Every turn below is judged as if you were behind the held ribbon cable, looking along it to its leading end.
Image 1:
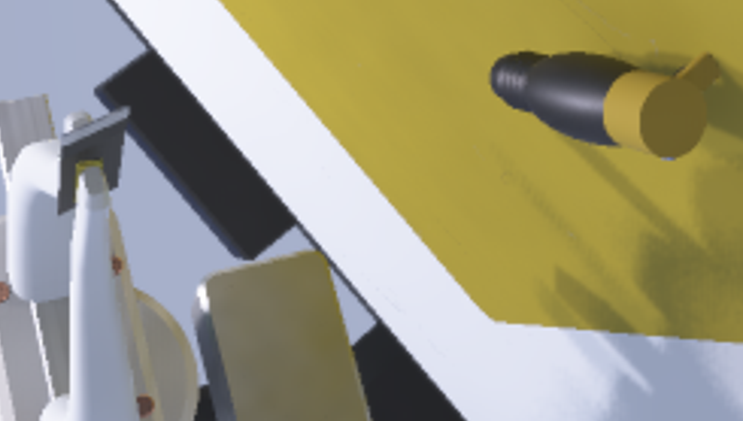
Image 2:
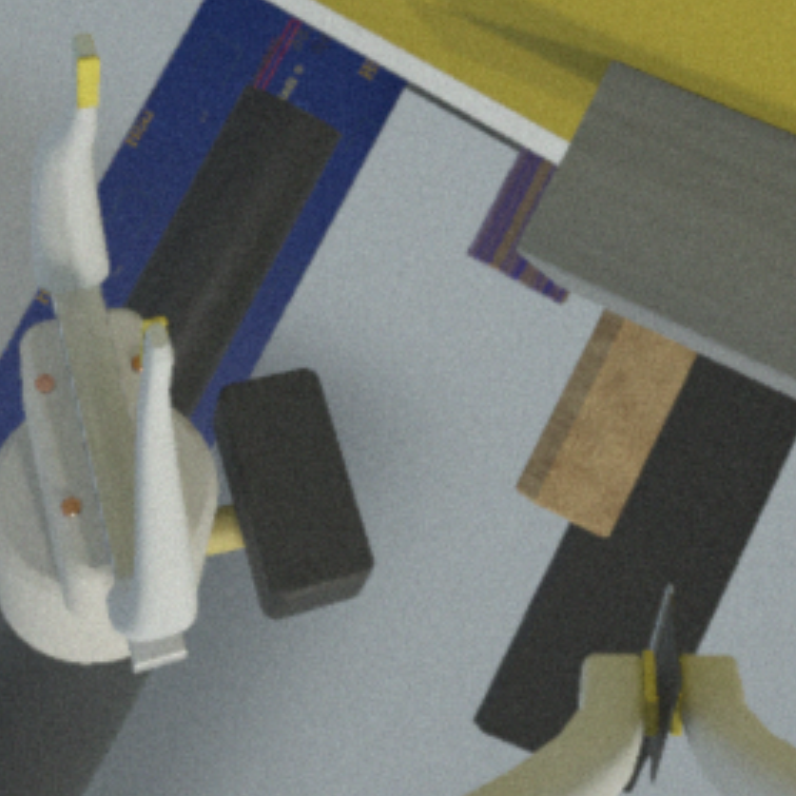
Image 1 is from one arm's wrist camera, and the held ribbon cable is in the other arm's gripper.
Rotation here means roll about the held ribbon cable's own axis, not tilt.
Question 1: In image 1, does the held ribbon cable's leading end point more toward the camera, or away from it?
toward

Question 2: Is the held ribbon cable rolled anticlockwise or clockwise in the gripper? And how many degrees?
clockwise, 16.2 degrees

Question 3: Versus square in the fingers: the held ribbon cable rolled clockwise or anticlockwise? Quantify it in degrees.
clockwise, 16.2 degrees
